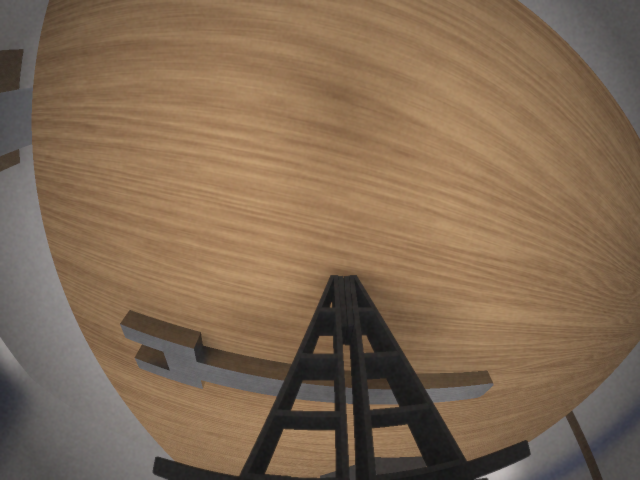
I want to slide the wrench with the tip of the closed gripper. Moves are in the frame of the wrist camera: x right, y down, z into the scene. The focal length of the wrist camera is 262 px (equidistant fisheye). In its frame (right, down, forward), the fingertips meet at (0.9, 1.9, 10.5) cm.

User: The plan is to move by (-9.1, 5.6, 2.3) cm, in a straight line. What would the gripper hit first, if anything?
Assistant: The wrench

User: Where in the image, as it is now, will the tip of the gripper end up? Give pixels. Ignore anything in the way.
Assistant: (181, 366)

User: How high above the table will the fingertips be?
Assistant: 1.1 cm
